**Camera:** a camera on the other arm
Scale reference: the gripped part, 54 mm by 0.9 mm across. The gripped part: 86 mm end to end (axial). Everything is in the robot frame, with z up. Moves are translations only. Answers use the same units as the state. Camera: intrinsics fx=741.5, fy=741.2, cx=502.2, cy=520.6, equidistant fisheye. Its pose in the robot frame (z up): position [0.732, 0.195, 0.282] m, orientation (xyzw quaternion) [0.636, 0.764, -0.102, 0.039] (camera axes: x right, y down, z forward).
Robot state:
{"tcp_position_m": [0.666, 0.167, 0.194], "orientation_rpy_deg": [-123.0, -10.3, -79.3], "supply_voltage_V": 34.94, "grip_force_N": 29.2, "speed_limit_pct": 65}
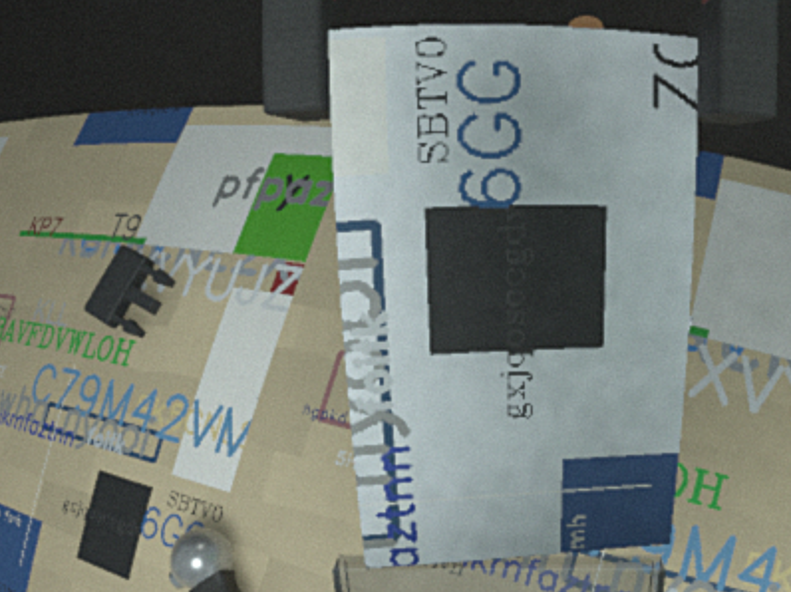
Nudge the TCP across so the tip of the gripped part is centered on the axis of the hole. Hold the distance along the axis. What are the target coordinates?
[0.666, 0.163, 0.194]

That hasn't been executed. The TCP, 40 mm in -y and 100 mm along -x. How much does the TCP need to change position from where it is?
[-0.100, -0.040, 0.000]
